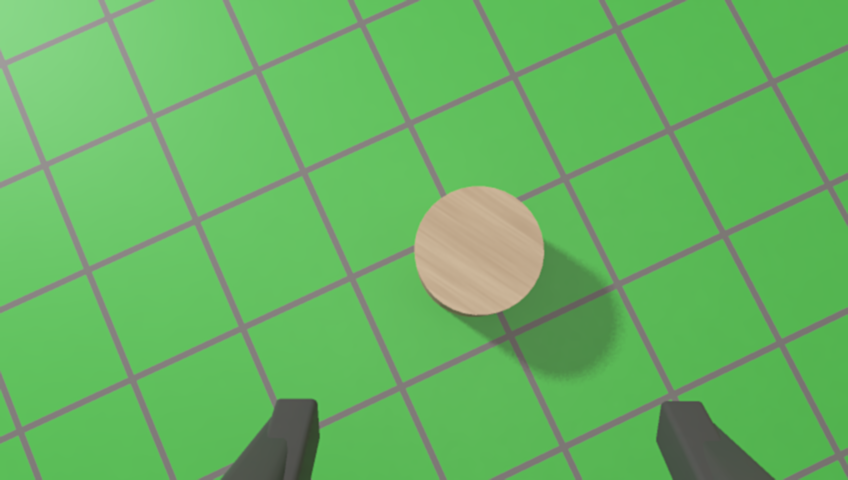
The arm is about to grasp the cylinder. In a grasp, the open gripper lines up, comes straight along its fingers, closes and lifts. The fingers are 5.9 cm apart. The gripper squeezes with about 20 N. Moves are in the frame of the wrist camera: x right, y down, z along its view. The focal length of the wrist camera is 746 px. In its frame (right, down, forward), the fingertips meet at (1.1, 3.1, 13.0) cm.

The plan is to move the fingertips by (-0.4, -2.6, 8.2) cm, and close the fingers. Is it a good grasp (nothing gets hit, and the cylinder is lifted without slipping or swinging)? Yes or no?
Yes

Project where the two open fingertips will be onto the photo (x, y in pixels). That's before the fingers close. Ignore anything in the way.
(344, 257) and (552, 258)
